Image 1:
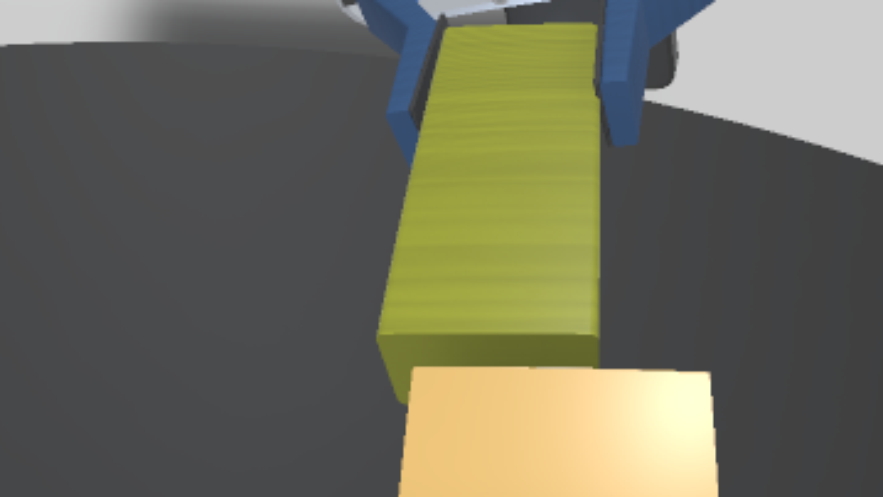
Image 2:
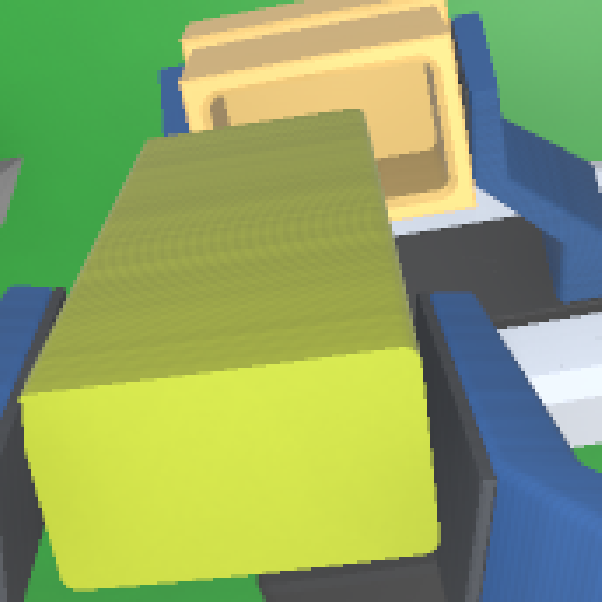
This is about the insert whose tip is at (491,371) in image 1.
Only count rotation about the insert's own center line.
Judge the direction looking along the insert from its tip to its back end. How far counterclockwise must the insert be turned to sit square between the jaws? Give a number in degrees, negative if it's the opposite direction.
10
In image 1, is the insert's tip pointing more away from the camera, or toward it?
Toward
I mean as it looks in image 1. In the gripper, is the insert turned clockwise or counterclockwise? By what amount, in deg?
Clockwise, 10°
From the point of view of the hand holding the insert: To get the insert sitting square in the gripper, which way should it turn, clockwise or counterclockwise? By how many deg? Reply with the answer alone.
Clockwise, 10°
